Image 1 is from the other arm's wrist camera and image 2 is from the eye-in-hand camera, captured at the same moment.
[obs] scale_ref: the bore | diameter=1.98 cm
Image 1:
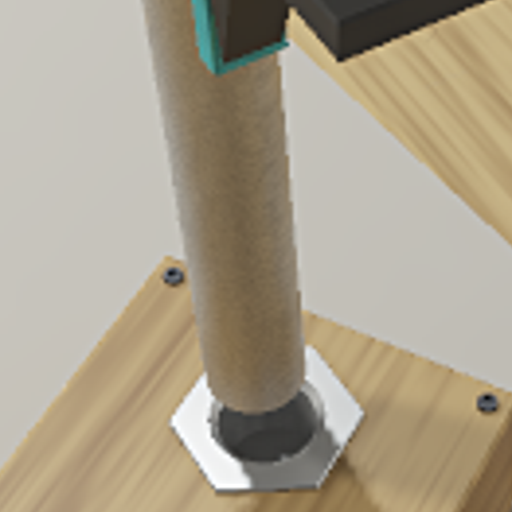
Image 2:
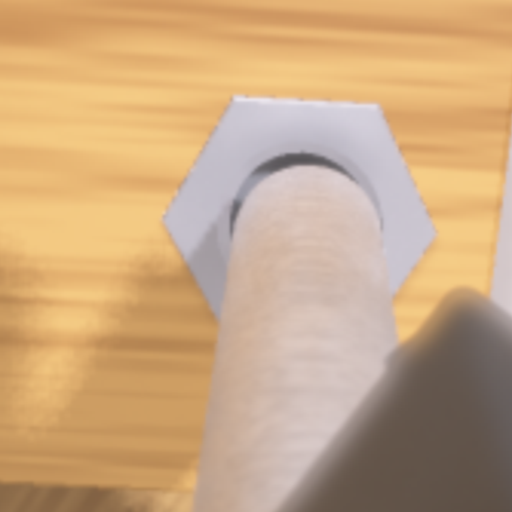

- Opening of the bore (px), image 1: (266, 416)
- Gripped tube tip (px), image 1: (255, 371)
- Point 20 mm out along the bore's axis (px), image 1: (259, 356)
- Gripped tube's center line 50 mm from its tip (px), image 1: (234, 200)
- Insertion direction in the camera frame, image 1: [0.02, 0.64, 0.77]
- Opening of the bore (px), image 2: (299, 228)
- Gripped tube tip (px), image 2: (307, 242)
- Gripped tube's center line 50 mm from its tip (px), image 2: (308, 386)
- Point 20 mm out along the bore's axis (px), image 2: (299, 273)
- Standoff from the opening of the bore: 13.0 mm
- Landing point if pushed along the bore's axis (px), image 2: (307, 214)
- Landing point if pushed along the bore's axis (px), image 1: (260, 409)

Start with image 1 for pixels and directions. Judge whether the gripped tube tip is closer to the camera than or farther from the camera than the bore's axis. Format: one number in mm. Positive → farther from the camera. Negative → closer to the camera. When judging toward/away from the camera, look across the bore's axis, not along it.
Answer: 1.9

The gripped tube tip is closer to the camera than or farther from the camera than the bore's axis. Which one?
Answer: Farther

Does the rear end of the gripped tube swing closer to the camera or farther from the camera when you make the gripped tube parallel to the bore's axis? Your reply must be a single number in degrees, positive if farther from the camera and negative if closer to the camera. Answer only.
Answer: 0

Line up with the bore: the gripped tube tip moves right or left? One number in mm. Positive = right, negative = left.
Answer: 1.1

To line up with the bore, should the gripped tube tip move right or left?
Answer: Right

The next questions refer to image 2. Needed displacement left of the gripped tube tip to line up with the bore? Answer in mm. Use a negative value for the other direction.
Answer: 1.1

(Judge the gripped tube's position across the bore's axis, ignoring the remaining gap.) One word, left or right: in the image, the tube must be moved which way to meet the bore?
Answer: left
